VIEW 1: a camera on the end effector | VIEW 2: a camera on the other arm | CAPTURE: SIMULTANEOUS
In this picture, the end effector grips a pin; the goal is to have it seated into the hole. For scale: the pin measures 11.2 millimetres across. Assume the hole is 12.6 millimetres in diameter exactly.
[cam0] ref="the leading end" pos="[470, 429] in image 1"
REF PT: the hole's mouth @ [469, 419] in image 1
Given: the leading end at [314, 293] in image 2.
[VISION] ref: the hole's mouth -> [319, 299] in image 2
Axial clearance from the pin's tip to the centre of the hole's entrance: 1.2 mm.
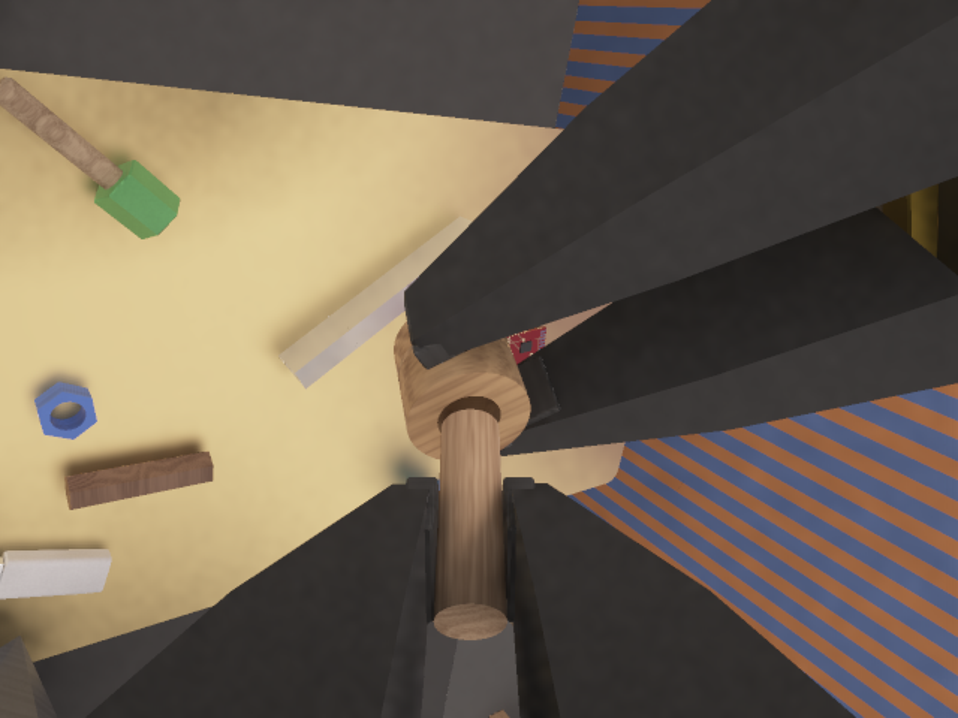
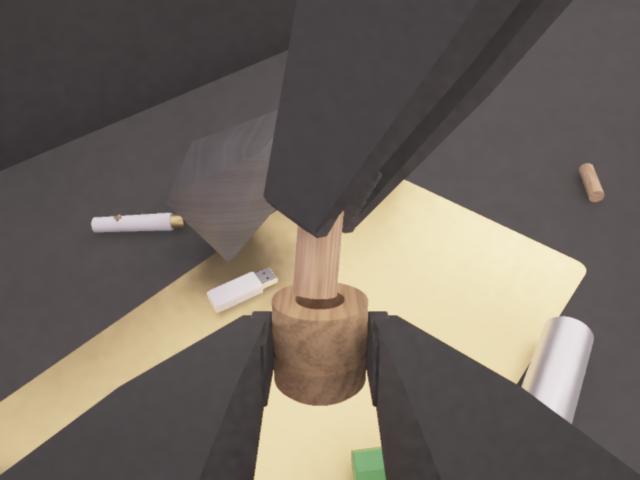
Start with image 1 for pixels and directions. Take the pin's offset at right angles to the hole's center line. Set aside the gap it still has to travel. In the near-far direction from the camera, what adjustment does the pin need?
Move it nearer the camera.
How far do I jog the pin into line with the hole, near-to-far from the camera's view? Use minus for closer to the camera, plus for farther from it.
-1 mm
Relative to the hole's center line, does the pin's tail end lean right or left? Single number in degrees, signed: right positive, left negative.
-11
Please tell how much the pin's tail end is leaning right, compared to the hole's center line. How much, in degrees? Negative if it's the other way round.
-11
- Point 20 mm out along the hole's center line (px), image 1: [491, 501]
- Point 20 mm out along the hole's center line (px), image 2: [319, 222]
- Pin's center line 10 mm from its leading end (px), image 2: [317, 254]
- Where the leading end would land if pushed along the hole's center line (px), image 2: [314, 297]
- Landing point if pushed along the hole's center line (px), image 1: [469, 424]
